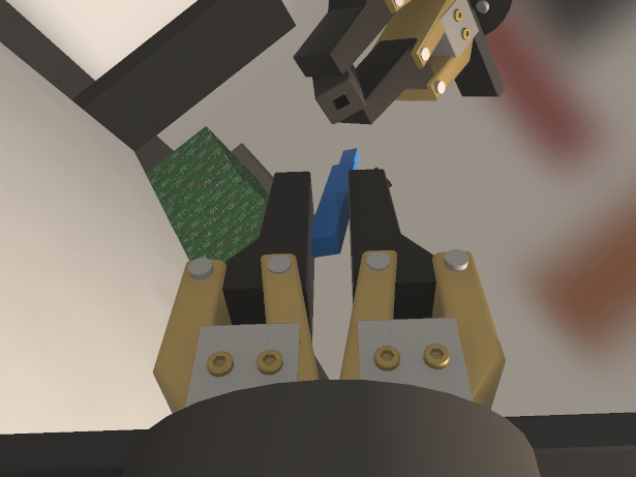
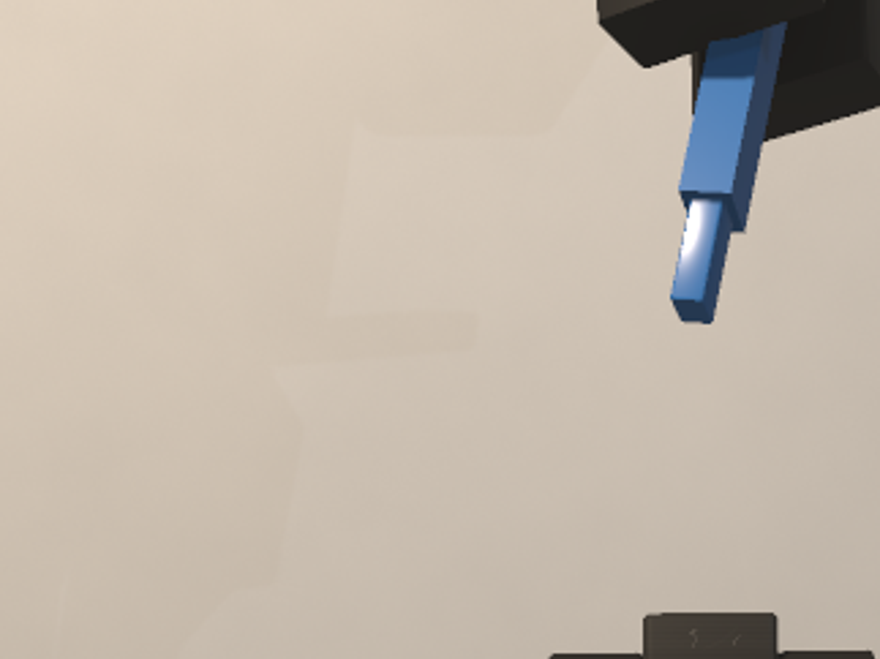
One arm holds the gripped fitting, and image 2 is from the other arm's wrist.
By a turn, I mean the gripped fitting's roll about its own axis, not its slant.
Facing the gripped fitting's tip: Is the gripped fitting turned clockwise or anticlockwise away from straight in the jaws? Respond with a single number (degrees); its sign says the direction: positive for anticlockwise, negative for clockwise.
-15
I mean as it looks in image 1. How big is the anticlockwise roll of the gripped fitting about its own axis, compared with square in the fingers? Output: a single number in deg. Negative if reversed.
15
